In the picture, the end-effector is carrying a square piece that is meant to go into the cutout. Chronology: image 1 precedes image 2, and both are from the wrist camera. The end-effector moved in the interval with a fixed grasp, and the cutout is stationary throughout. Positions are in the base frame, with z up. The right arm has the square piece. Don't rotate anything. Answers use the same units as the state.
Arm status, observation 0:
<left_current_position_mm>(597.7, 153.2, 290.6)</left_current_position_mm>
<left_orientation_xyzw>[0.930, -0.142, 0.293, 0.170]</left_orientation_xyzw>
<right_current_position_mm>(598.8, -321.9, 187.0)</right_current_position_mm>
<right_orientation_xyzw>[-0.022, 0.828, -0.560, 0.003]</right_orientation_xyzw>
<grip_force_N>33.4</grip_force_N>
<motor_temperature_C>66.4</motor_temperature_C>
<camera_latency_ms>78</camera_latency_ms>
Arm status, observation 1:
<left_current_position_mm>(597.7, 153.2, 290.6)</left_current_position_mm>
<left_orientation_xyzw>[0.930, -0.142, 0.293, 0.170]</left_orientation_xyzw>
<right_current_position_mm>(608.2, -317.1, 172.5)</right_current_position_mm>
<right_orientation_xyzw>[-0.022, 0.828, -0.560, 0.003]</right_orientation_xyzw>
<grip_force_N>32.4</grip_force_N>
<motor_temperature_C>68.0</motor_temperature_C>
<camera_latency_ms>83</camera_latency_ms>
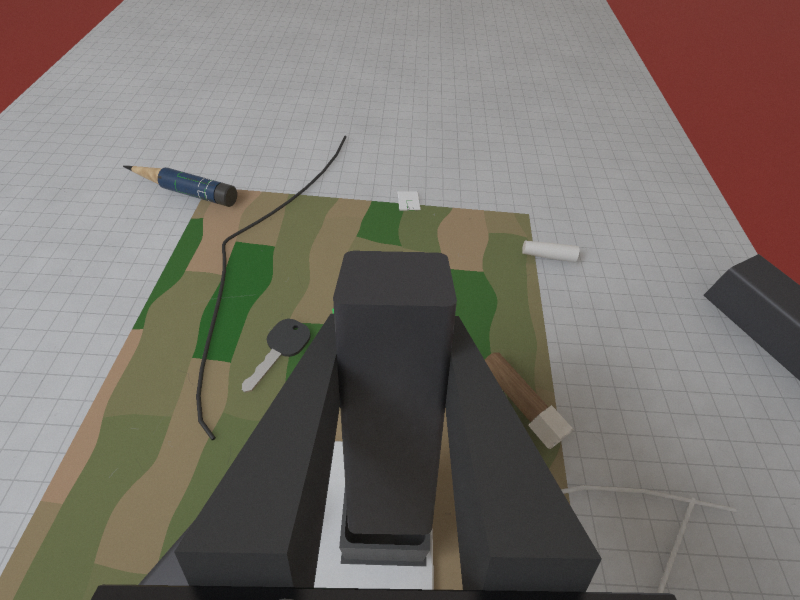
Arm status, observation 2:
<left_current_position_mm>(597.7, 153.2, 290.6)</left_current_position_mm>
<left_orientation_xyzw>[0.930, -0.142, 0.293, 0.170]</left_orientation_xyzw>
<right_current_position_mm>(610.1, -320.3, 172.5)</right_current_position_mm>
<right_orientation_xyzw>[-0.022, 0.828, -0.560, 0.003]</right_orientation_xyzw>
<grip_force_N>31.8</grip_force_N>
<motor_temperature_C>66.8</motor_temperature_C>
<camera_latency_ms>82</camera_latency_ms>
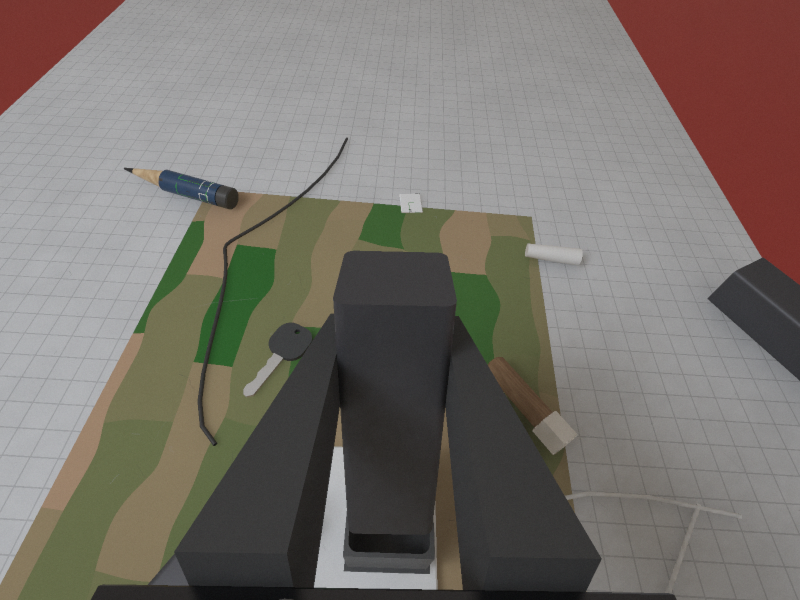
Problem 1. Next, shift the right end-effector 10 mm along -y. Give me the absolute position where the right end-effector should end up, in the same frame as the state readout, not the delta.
(610.1, -330.3, 172.5)

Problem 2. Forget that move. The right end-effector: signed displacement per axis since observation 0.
(11.3, 1.6, -14.5)
